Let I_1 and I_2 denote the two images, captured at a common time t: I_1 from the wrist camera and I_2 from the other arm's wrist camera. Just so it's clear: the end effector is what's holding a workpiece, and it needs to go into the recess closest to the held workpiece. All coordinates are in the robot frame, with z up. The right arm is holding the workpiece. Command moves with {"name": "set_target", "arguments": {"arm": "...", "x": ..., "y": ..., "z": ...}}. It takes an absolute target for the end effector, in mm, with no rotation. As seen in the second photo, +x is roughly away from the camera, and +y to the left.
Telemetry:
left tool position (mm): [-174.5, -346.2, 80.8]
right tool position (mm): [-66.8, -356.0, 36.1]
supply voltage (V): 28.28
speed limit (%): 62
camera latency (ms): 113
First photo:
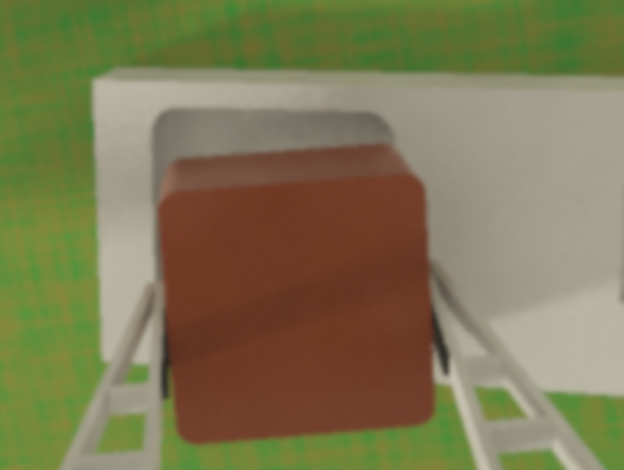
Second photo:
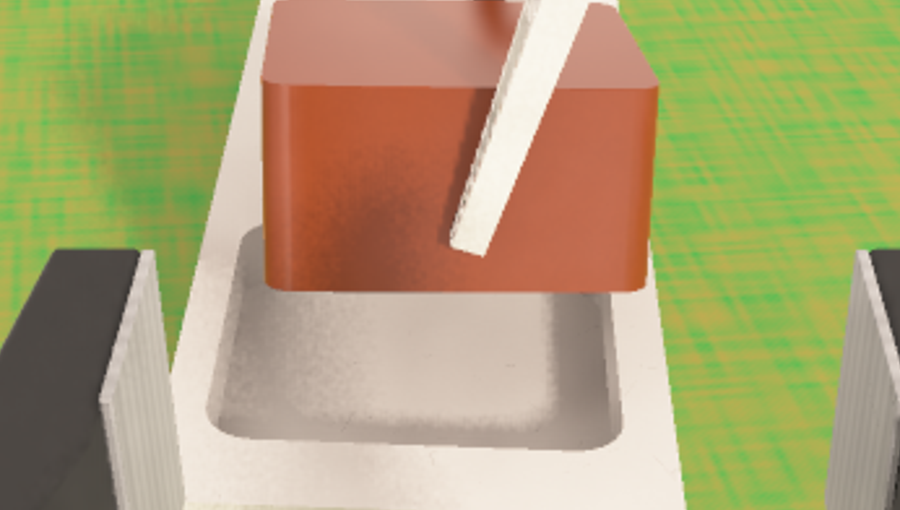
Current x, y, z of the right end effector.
[-66.8, -356.0, 36.1]
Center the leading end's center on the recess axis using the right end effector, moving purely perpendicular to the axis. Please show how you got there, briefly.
Now at [-66.8, -356.0, 36.1]
Move by [-5.3, 4.0, 0.0]
x: -66.8 - 5.3 = -72.1
y: -356.0 + 4.0 = -352.0
z: 36.1 + 0.0 = 36.1
Answer: {"name": "set_target", "arguments": {"arm": "right", "x": -72.1, "y": -352.0, "z": 36.1}}
